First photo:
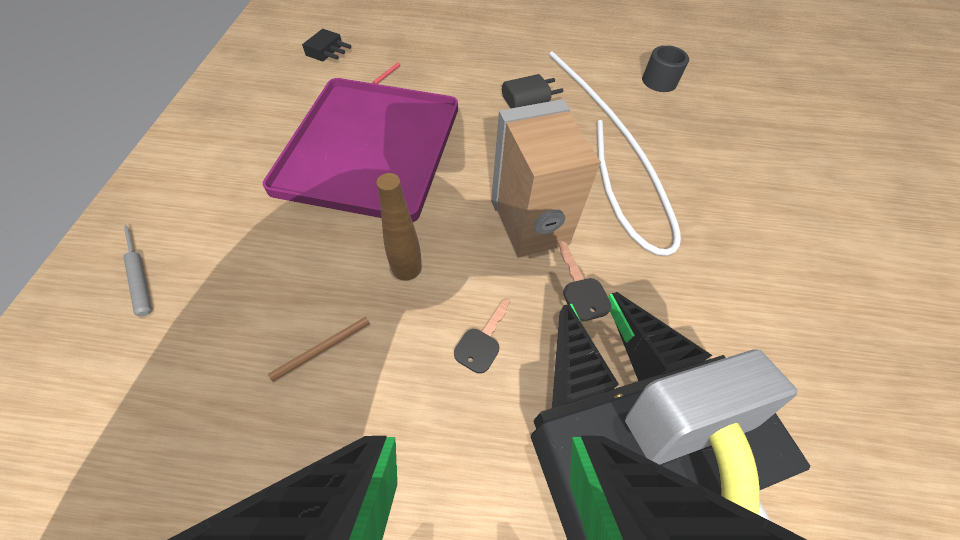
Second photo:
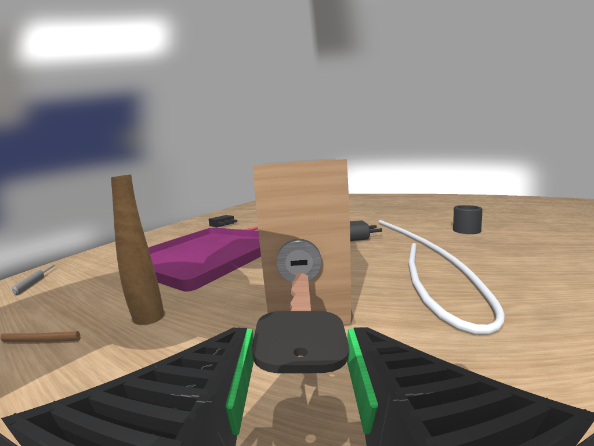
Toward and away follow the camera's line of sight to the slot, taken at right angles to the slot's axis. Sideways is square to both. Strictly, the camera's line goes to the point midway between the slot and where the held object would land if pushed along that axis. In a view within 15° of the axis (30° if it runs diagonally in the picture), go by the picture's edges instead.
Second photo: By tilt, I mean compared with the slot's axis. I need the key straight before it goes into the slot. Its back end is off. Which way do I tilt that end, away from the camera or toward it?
Toward the camera.
